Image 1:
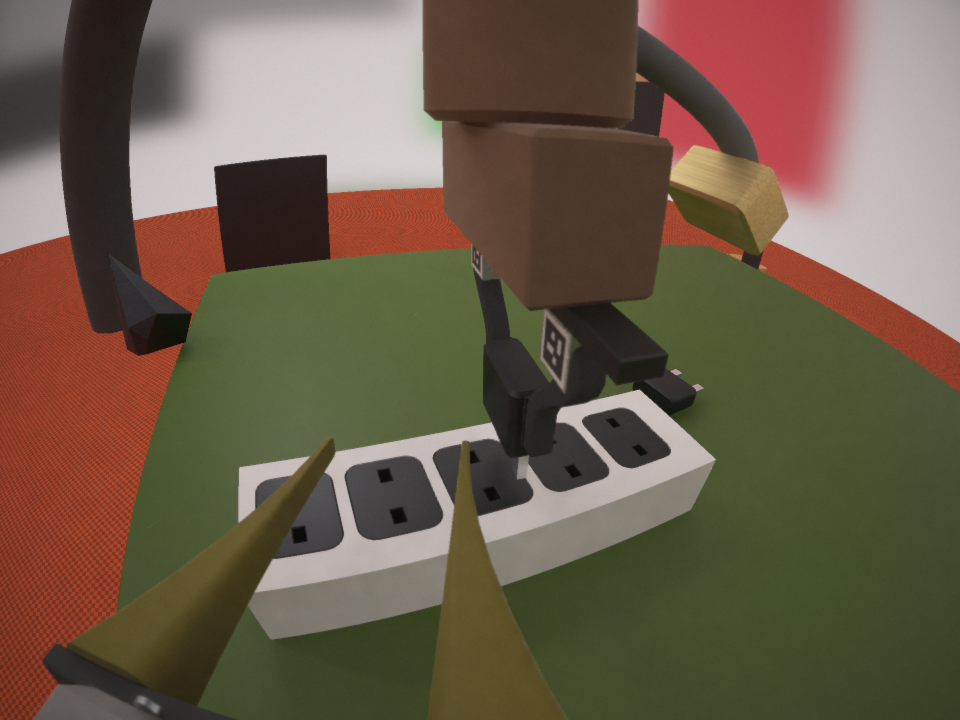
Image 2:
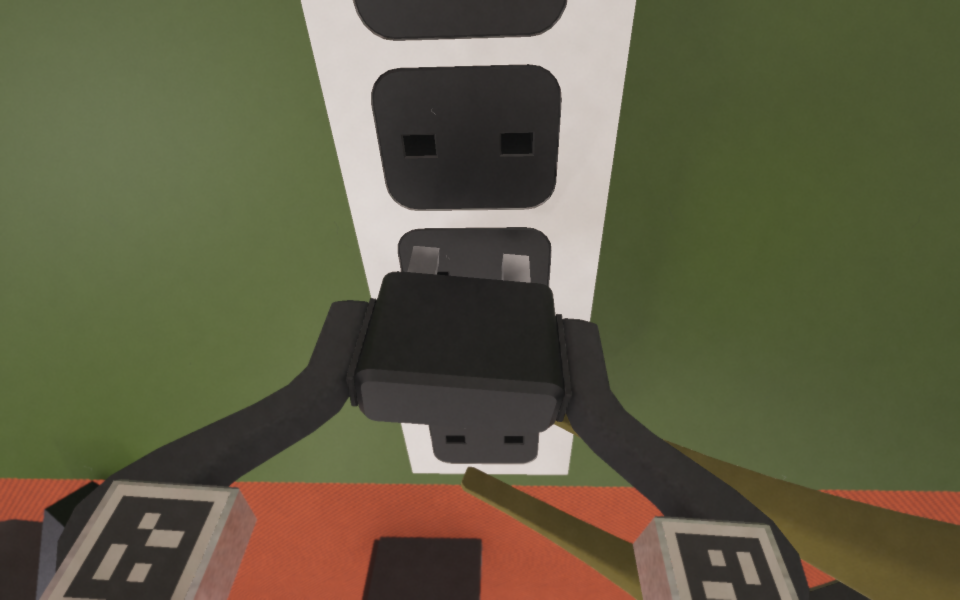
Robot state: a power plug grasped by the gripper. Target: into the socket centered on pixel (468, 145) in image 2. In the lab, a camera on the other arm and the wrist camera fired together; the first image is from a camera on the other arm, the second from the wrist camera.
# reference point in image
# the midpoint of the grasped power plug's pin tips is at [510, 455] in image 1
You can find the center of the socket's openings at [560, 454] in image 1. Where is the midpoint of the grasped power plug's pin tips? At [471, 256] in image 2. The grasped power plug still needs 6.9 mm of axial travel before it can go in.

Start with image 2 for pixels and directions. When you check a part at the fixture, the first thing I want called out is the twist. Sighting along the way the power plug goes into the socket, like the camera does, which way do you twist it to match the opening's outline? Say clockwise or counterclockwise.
counterclockwise
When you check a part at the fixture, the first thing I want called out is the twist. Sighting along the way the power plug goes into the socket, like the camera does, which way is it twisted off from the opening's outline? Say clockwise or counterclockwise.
clockwise
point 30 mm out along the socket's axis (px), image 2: [457, 209]
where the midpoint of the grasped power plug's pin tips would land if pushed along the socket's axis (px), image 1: [508, 467]
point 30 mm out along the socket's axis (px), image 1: [573, 398]
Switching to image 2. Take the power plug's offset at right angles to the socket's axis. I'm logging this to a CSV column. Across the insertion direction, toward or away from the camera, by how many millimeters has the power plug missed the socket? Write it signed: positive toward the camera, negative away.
-25.0
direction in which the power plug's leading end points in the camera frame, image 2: [0.03, -0.69, 0.73]
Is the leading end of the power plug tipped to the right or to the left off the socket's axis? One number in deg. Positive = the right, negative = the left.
-1
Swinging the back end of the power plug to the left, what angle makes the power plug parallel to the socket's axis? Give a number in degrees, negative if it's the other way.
1
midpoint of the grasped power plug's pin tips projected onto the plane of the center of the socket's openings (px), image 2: [472, 241]
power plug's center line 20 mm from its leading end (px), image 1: [512, 417]
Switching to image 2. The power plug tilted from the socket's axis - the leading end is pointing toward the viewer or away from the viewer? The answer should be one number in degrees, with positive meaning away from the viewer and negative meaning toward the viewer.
-4
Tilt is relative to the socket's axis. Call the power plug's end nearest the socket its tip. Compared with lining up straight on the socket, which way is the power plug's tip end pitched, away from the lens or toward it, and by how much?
Toward the lens, 4°
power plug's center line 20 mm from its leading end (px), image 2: [466, 312]
